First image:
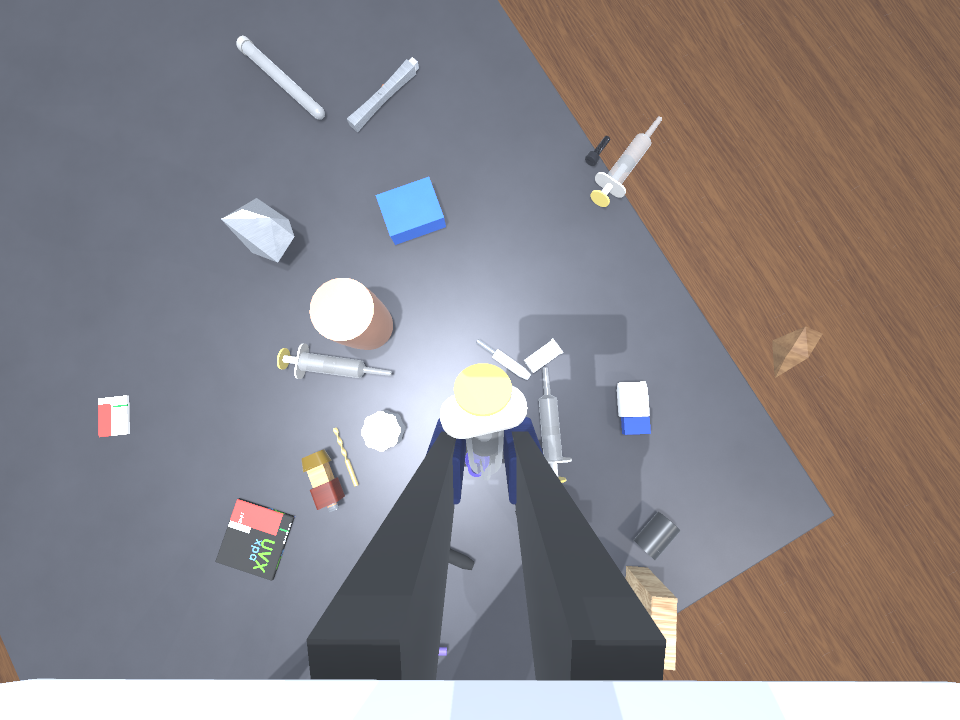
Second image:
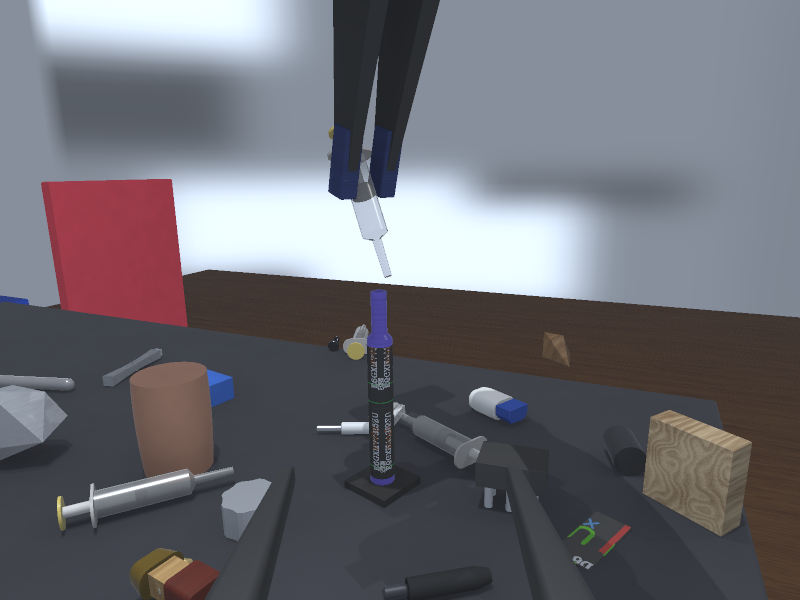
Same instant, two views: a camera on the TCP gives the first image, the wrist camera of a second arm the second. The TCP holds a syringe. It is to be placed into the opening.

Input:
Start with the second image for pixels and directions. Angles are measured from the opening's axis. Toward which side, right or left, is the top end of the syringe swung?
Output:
left

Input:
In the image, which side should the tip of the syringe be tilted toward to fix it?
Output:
Left

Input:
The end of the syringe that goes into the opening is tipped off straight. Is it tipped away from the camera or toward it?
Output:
toward

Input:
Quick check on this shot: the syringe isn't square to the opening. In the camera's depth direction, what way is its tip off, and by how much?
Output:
Toward the camera, 23°

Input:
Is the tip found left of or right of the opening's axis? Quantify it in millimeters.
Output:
5.5 mm right

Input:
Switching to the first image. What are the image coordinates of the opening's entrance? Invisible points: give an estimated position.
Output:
(476, 468)

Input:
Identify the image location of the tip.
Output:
(486, 476)

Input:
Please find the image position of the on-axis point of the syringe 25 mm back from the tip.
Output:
(485, 459)

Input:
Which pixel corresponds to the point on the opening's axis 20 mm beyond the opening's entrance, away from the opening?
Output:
(475, 476)

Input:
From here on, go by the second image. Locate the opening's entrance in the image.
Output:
(378, 291)

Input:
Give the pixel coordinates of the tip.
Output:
(388, 276)

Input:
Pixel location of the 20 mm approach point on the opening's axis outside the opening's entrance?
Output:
(377, 255)

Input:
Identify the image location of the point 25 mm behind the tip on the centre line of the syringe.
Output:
(375, 234)

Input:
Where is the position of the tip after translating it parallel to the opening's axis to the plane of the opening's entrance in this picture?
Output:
(388, 290)

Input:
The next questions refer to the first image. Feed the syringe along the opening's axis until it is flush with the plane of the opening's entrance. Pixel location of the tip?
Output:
(486, 473)
